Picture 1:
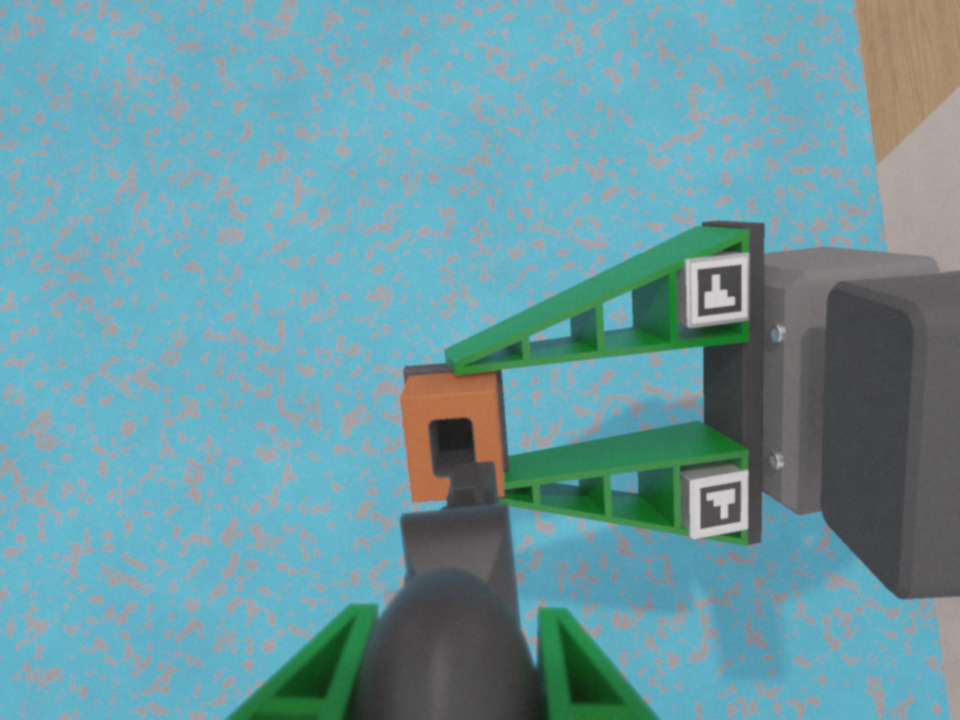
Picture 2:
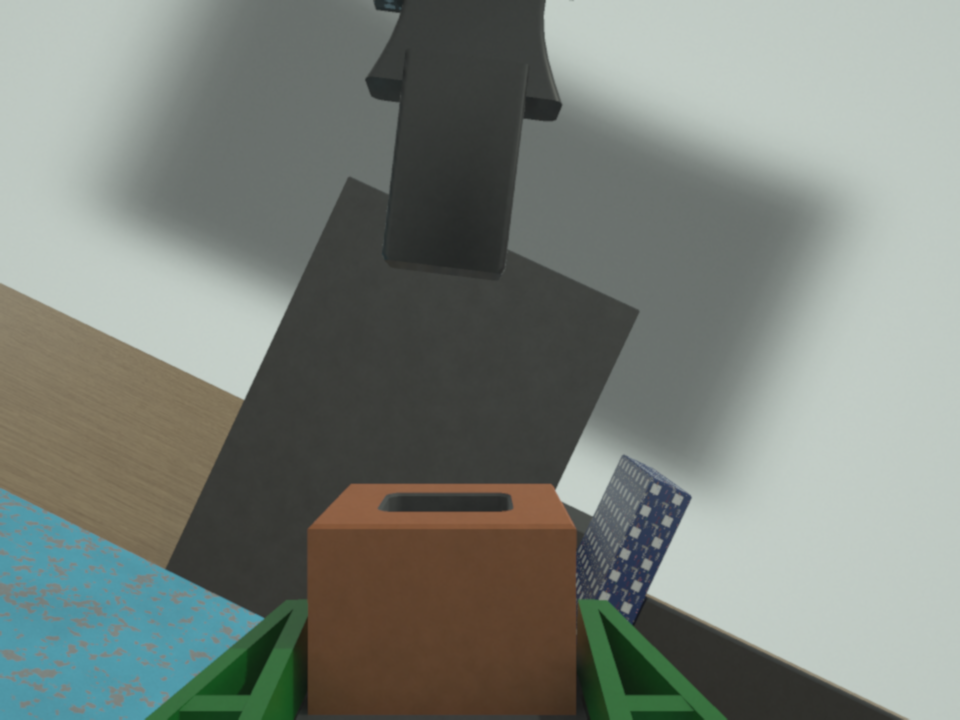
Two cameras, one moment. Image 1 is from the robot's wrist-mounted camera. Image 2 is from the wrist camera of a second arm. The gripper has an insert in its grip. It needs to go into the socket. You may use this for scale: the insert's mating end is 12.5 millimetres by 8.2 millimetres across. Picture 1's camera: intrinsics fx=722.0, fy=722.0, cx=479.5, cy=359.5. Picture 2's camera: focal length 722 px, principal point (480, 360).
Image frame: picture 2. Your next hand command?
Tilt the insert's back end 6.8 deg left, pivoting on its tip. Move the insert 6.5 mm away from the camera. Then guide it straight in.
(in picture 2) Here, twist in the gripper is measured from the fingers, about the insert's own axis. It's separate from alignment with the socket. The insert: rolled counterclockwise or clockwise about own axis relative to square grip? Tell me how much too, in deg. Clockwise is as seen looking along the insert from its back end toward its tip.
Counterclockwise, 6.6 deg
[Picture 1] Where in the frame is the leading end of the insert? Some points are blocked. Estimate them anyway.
(477, 491)
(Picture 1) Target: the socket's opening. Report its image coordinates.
(452, 448)
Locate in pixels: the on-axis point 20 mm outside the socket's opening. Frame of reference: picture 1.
(446, 482)
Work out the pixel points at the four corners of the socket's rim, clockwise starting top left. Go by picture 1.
(428, 421), (471, 417), (476, 475), (434, 477)
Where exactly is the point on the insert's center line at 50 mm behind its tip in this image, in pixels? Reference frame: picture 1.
(464, 607)
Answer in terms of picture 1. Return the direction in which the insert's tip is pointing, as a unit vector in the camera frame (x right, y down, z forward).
[0.03, -0.12, 0.99]
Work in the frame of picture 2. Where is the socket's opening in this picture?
(447, 501)
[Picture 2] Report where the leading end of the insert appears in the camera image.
(443, 270)
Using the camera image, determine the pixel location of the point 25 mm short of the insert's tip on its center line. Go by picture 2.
(472, 32)
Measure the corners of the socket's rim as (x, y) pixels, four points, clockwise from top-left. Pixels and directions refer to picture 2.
(390, 492), (507, 492), (511, 511), (378, 511)
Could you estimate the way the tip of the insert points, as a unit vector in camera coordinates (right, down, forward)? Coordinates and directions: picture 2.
[-0.12, 0.99, 0.01]
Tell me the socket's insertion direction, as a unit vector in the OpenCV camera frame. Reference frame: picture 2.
[0.00, 1.00, 0.01]
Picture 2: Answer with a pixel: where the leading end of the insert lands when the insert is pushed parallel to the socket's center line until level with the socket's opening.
(443, 514)
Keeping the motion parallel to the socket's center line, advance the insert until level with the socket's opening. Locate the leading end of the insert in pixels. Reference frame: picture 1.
(480, 446)
